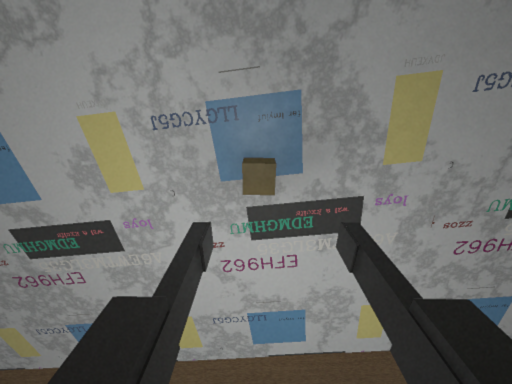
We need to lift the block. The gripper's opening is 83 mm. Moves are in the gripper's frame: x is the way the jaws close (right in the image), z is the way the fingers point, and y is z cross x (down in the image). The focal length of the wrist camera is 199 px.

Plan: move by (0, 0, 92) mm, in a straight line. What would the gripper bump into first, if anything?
Nothing

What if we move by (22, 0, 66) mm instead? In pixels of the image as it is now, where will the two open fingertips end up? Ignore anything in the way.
(249, 192) and (335, 193)

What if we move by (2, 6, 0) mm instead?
(216, 241) and (338, 242)
